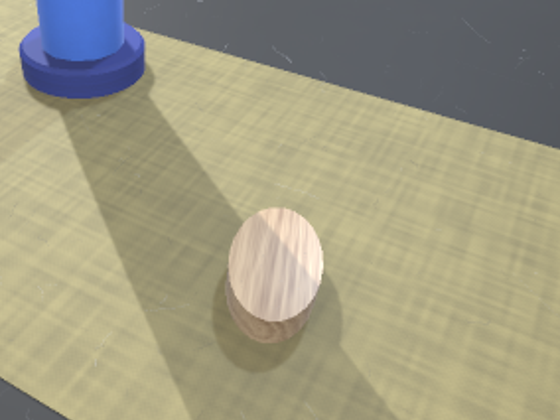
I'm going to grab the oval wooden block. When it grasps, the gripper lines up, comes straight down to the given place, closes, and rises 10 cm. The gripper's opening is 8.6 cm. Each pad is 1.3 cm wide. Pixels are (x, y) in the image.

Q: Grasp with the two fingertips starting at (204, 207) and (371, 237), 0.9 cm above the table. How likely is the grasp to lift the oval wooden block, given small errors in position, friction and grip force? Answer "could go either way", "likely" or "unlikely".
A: could go either way
